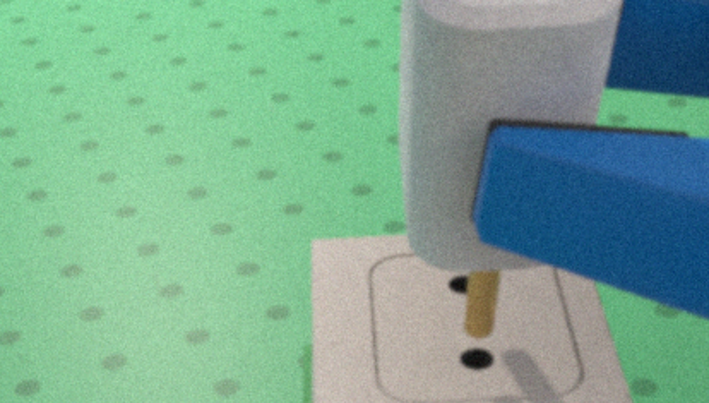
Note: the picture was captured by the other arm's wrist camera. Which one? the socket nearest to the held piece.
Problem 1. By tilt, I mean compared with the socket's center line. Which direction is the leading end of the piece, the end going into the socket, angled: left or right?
left
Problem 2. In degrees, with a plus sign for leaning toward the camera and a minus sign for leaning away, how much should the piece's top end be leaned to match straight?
-14°
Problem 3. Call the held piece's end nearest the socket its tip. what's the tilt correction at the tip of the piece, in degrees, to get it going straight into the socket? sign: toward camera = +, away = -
+14°
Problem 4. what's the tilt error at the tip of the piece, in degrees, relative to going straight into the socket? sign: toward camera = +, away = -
-14°
